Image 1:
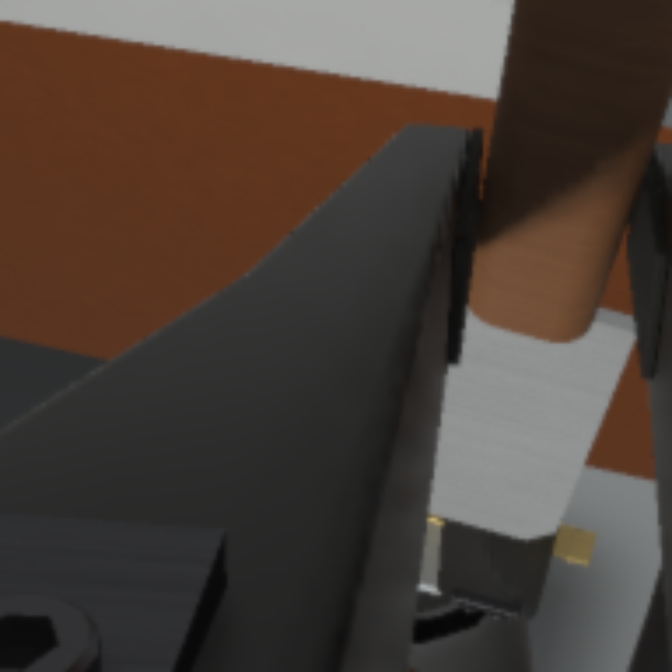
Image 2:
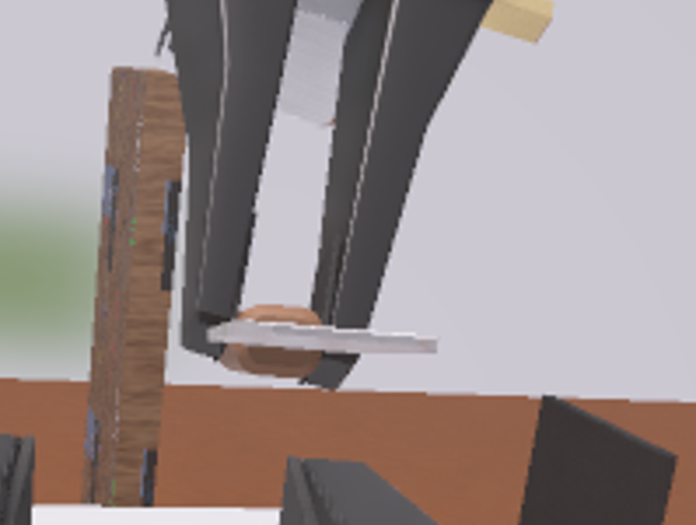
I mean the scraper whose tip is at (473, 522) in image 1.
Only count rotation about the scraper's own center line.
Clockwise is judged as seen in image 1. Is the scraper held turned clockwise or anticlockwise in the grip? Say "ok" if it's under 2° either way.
Clockwise
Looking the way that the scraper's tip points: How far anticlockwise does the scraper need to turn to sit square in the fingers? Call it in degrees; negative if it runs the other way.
10.4
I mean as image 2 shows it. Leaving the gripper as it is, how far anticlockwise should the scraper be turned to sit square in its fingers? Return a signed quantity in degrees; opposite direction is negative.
-10.4
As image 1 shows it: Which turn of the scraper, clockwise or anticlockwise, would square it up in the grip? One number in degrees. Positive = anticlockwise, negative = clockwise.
10.4
